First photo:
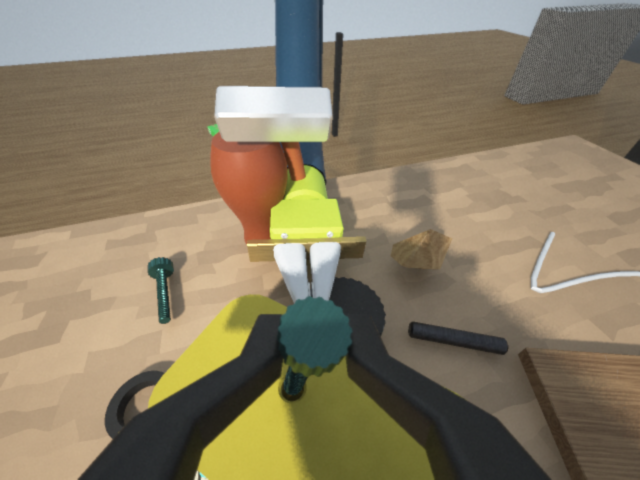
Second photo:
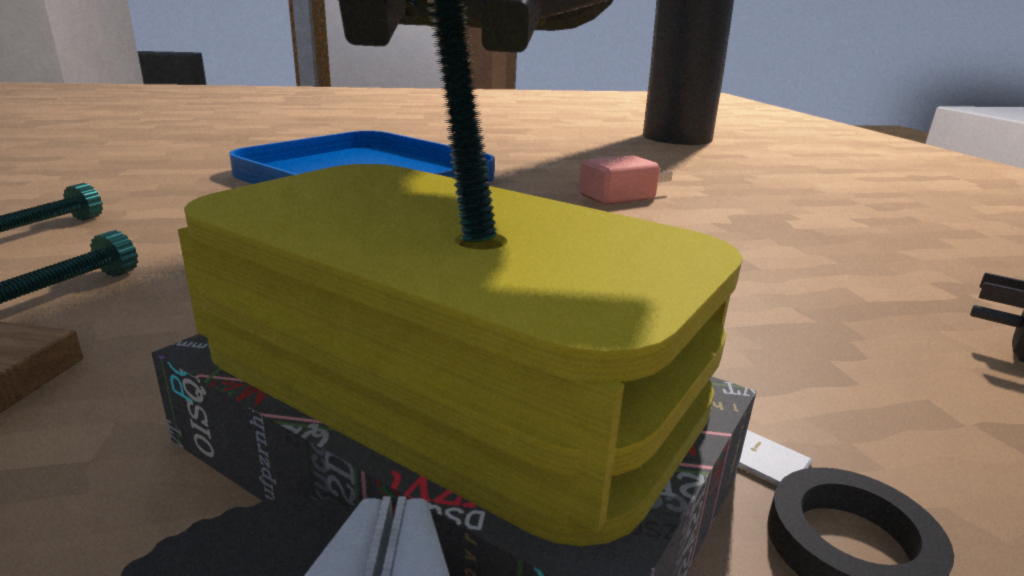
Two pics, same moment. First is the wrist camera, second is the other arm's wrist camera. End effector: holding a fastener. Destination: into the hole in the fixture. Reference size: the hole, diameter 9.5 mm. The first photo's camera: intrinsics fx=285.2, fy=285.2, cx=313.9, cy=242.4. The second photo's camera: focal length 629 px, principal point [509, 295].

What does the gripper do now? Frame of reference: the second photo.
Tilt the fastener's top 9° to the right and 6° toward the viewer, pivoting on its lower end. Move the fastener 0.7 mm away from the viewer. Then push it straight in.
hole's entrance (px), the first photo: [292, 387]
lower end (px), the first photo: [292, 385]
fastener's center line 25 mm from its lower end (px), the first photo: [300, 366]
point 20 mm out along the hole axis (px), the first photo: [289, 368]
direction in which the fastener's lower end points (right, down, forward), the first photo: [-0.16, 0.63, 0.76]
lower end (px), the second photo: [479, 237]
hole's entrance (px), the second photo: [481, 240]
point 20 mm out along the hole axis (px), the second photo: [483, 148]
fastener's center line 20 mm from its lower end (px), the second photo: [466, 144]
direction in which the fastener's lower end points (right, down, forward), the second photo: [0.12, 0.94, 0.33]
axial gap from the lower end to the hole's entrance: 0.8 mm
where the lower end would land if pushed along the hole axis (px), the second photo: [479, 241]
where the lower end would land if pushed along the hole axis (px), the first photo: [293, 385]
